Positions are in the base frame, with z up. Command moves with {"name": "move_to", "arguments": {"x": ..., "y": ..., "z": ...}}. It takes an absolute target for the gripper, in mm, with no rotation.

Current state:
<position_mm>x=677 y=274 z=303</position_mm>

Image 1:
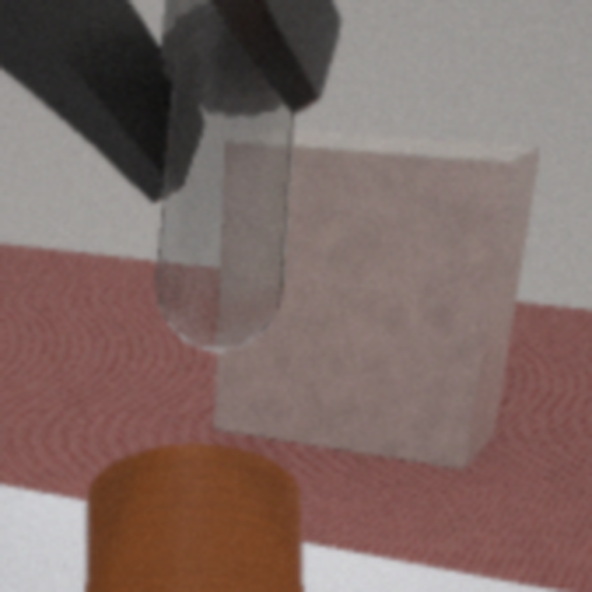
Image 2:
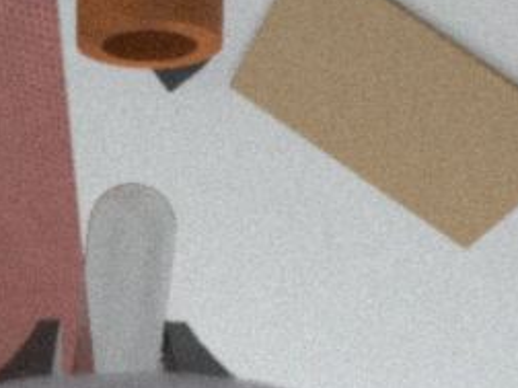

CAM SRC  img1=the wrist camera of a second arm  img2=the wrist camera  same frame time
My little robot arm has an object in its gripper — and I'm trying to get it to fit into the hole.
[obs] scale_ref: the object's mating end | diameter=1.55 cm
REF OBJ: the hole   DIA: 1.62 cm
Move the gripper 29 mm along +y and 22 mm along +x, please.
{"name": "move_to", "arguments": {"x": 699, "y": 303, "z": 303}}
